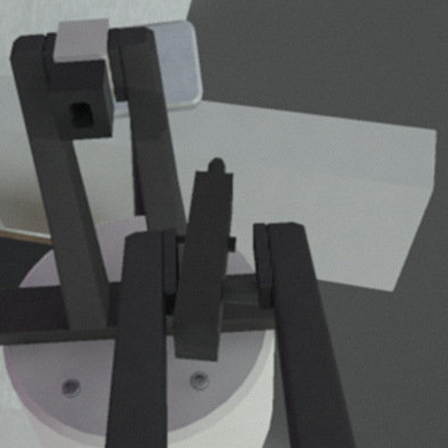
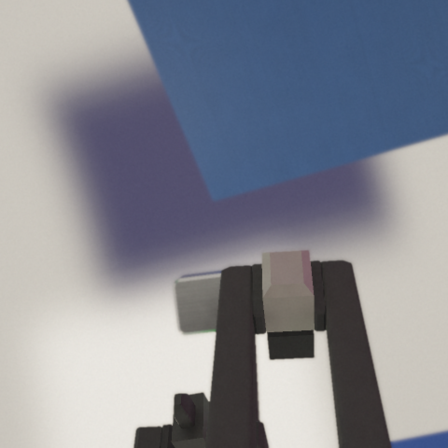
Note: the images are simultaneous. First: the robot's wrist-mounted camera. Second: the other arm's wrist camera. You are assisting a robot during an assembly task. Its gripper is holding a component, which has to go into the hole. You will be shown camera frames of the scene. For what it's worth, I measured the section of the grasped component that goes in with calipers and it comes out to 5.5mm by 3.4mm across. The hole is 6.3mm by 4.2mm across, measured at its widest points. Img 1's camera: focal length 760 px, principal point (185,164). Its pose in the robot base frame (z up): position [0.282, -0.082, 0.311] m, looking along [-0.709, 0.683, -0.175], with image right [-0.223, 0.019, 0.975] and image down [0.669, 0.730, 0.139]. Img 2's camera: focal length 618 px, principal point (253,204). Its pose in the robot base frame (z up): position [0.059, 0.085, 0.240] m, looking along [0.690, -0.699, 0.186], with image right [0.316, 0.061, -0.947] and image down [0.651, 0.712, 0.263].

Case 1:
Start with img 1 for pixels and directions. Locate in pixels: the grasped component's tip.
(218,162)

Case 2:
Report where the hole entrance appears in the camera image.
(81,116)

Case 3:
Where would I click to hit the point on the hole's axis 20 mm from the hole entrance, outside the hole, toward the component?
(72,195)

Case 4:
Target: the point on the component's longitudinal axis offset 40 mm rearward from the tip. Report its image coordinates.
(196,337)

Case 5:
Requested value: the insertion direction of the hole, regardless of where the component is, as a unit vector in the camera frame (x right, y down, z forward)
[-0.02, -0.71, 0.70]

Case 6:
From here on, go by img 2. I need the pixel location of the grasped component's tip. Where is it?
(177,398)

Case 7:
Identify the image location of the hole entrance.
(290,336)

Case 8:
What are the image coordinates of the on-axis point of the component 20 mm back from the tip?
(202,440)

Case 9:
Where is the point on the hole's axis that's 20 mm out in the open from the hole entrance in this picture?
(293,382)

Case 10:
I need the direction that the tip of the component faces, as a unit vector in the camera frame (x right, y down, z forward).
[-0.22, -0.71, -0.67]

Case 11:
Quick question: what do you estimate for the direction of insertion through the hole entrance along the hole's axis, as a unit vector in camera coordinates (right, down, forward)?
[-0.08, -0.73, -0.68]

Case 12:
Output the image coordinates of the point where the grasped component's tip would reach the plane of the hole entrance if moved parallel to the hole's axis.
(177,397)

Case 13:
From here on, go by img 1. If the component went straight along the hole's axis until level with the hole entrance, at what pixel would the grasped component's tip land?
(217,160)

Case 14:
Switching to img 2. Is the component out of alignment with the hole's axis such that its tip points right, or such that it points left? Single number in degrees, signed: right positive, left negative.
-8

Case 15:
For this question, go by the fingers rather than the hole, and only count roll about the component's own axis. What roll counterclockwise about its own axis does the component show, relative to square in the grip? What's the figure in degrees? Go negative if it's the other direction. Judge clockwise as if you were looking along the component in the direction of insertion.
-2

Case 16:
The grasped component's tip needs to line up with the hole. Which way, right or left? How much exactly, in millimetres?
Right, 27.1 mm

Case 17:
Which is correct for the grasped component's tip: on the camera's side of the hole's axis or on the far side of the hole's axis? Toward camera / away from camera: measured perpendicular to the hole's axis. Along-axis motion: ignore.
Camera's side

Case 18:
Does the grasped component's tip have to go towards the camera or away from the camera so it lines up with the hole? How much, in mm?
Away, 10.0 mm

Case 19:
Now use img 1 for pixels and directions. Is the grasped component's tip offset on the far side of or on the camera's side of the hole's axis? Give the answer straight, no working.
Far side
